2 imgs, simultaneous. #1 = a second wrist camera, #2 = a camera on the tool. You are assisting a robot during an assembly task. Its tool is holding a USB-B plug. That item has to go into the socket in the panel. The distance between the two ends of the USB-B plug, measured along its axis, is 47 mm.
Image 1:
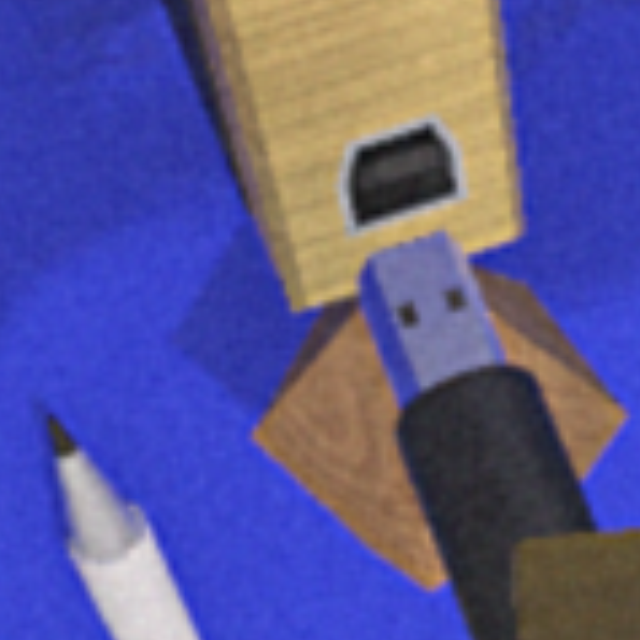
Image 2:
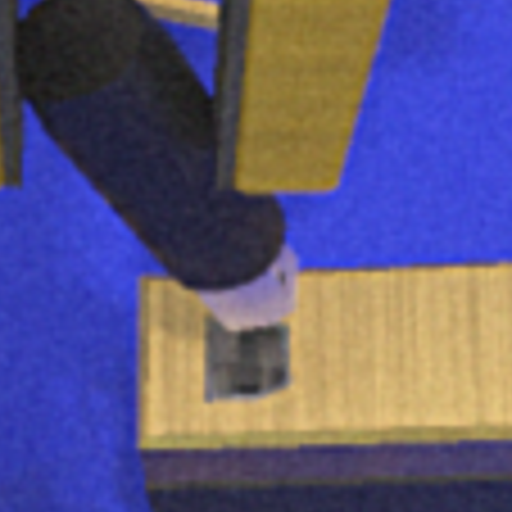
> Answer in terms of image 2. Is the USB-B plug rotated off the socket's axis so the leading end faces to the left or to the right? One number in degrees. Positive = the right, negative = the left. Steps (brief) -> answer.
Leading end at (263, 290)
30 mm back along its center line: (157, 150)
If it were straight, that would be at (256, 138)
The difference has a component of 99.6 px to the left
At about 11.93 px/mm, that's 99.6 / 11.93 = 8.3 mm
Its tail end leans asin(8.3 / 30) = 16° that way, so its leading end points to the right
Answer: 16
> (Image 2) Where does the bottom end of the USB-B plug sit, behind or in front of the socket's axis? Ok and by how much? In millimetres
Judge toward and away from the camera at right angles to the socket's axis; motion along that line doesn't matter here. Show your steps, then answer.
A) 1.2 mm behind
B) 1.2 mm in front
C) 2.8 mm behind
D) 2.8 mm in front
Image 2: leading end at (263, 290), socket at (247, 357)
Image 1: leading end at (407, 263), socket at (399, 174)
Let g be the gap along the axis, d the offset away from image 2's camera, and s the offset to the right in image 2
s ≈ 2.1 mm
In image 2 it looks 6.6 mm out along the axis: 0.37 g + 0.93 d - 0.02 s = 6.6
In image 1 it looks 5.9 mm out along the axis: 0.7 g - 0.1 d - 0.71 s = 5.9
Solving: g = 11.0 mm, d = 2.8 mm
Answer: C
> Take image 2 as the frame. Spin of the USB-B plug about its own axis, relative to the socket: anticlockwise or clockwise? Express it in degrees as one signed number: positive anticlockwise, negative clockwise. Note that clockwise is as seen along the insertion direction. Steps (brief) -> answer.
Across its leading end, its midline runs from (229, 296) to (297, 284)
Matched to the socket, that would run from (229, 295) to (297, 284)
So it's rolled about 1° anticlockwise
Answer: 1
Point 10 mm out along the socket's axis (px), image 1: (441, 261)
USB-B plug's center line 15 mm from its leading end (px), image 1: (478, 442)
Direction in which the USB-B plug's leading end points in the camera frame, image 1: [-0.34, -0.90, 0.29]
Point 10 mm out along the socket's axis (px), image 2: (244, 320)
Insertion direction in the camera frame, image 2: [0.12, 0.21, 0.97]
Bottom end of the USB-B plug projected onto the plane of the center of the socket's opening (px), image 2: (265, 332)
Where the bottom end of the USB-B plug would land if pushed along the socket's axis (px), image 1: (362, 166)
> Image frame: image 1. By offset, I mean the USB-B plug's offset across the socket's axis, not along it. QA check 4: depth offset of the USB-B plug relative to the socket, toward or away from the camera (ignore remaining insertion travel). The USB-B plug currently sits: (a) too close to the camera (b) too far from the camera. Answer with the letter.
a
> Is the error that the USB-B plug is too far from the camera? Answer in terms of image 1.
No
